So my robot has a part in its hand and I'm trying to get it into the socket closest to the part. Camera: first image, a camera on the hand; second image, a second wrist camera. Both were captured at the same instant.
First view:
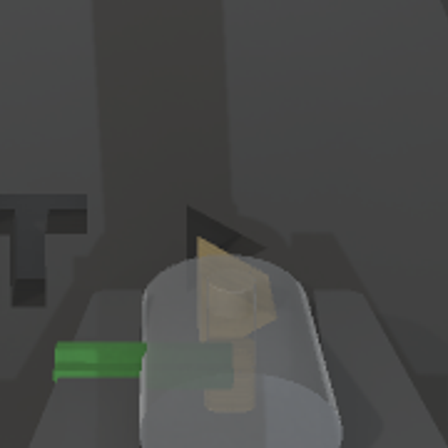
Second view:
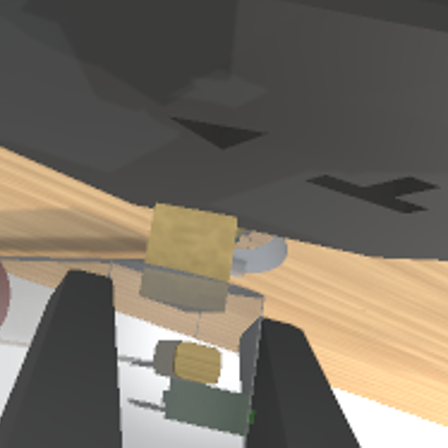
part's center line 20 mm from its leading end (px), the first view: (232, 369)
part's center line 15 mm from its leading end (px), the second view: (176, 354)
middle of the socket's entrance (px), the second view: (219, 133)
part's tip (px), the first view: (220, 273)
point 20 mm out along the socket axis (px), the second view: (188, 311)
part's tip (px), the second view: (198, 214)
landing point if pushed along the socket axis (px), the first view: (214, 236)
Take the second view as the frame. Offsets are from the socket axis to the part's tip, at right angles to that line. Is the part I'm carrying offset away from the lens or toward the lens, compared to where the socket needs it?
It's offset away from the lens.
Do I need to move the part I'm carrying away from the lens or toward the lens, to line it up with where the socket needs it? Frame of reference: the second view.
I need to move it toward the lens.
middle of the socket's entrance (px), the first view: (213, 248)
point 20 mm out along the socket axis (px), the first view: (228, 337)
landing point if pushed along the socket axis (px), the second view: (212, 135)
